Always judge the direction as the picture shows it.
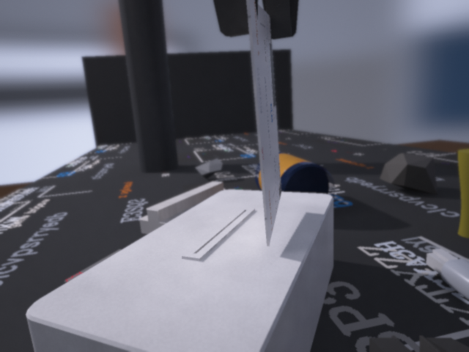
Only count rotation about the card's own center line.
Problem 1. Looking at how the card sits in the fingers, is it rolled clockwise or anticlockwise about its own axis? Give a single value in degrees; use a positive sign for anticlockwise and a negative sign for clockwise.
+15
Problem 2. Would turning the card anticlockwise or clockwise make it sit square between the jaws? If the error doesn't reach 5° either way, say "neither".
Clockwise
